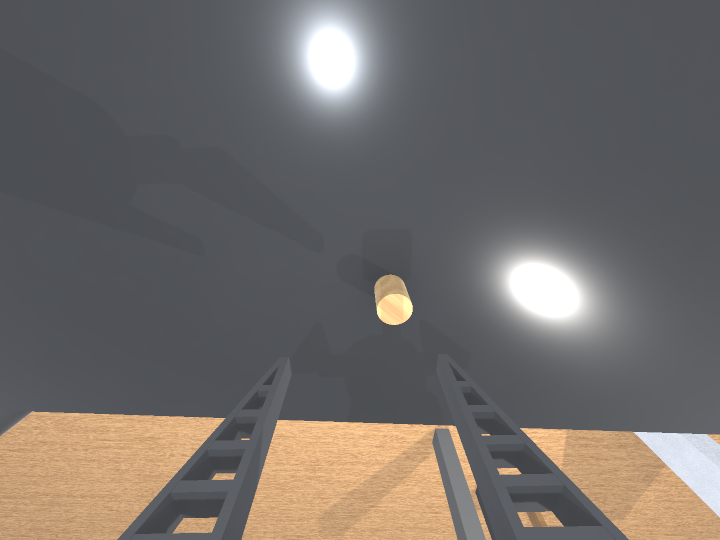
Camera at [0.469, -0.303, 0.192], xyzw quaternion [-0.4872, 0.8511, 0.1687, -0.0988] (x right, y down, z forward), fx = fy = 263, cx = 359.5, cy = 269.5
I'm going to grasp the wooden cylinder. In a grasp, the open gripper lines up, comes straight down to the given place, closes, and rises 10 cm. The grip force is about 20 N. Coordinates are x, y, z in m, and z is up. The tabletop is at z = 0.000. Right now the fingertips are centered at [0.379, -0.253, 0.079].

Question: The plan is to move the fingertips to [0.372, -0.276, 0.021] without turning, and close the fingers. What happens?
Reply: It's held firmly, and lifts cleanly.

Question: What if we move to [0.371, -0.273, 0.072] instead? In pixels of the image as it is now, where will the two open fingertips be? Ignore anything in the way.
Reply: [330, 351] and [471, 348]

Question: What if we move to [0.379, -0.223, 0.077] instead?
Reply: [247, 384] and [387, 381]
